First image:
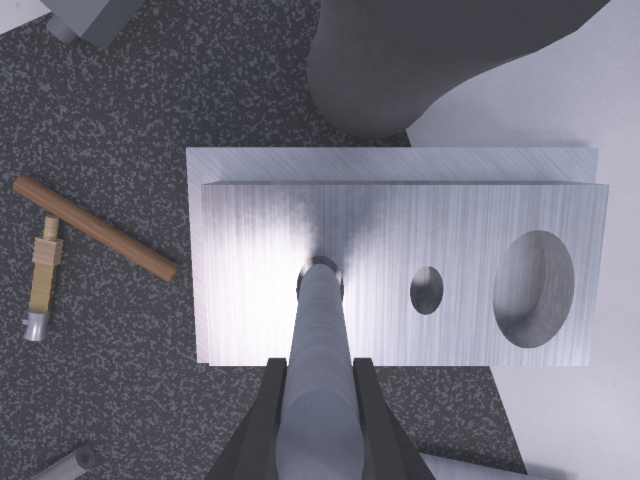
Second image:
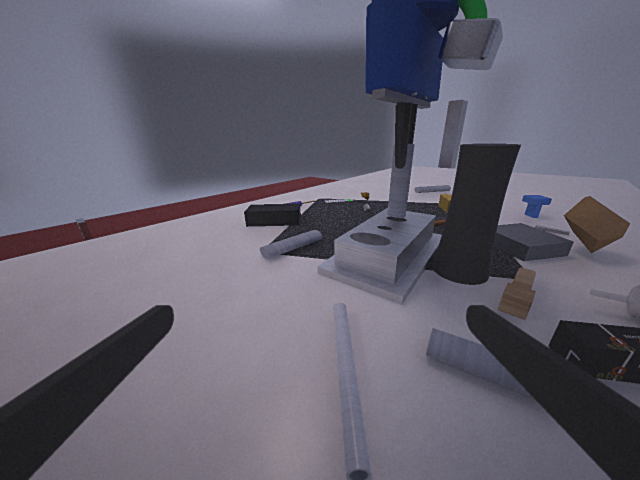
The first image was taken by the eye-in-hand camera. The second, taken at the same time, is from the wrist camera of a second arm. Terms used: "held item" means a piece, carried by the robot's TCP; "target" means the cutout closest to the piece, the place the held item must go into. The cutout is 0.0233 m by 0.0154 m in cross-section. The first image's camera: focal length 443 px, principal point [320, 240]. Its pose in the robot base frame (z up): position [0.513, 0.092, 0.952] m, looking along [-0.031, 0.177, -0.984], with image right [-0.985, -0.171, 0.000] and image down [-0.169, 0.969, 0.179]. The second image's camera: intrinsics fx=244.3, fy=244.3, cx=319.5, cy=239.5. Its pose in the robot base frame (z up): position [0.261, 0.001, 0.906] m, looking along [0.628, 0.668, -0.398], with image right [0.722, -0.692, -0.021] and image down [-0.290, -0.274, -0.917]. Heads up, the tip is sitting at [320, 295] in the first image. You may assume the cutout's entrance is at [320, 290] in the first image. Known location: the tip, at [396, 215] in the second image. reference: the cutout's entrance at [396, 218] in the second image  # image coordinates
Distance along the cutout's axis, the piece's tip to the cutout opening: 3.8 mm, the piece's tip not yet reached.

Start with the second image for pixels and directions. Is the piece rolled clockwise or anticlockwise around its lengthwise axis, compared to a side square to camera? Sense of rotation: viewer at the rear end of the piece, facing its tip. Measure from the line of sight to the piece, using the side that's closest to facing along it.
Clockwise
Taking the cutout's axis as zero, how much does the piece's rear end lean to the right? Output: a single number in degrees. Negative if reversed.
0
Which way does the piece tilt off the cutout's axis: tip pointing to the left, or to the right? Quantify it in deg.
0°
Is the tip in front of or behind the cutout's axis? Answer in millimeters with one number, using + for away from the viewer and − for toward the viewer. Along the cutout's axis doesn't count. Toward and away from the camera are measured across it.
0
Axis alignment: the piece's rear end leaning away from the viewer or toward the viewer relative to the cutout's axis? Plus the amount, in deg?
0°
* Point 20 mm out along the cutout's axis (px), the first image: [320, 311]
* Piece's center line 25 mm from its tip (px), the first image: [320, 325]
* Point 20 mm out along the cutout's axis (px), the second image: [398, 201]
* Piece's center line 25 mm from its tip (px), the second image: [398, 193]
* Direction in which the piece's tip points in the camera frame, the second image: [0.02, 0.92, 0.40]
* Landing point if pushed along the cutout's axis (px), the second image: [395, 218]
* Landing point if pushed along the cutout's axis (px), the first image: [320, 292]
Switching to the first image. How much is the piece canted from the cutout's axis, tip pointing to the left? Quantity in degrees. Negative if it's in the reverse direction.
0
